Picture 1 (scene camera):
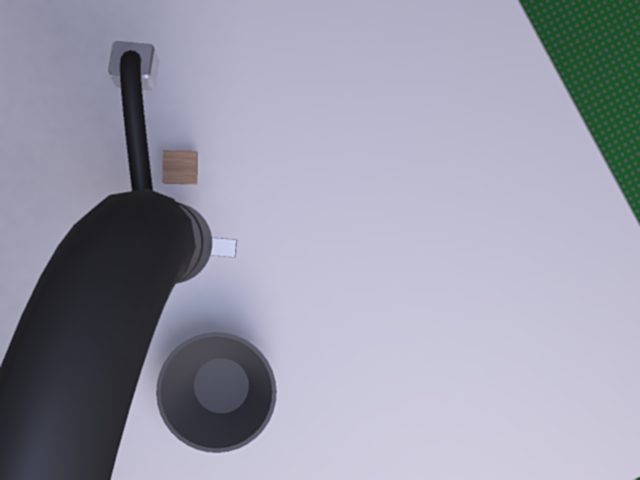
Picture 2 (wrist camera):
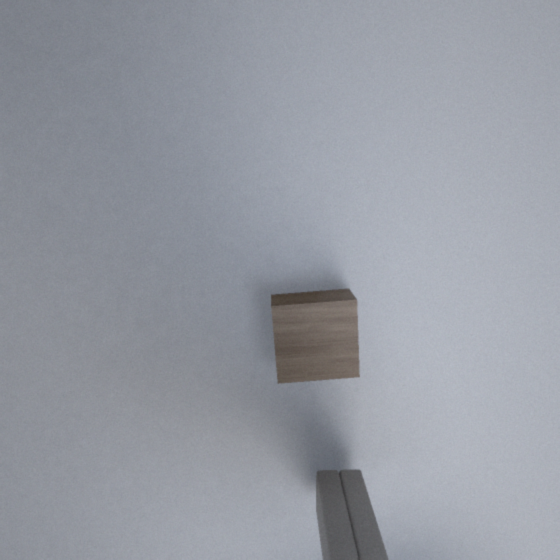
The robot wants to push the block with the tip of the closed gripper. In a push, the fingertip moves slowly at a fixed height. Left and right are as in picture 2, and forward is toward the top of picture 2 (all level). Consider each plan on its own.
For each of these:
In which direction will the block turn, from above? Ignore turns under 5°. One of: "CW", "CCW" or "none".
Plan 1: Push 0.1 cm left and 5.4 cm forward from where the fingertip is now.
CCW
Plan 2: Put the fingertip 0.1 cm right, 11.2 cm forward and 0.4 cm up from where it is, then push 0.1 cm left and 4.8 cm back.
CW
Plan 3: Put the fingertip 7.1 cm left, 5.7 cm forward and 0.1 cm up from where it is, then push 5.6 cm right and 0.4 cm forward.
none
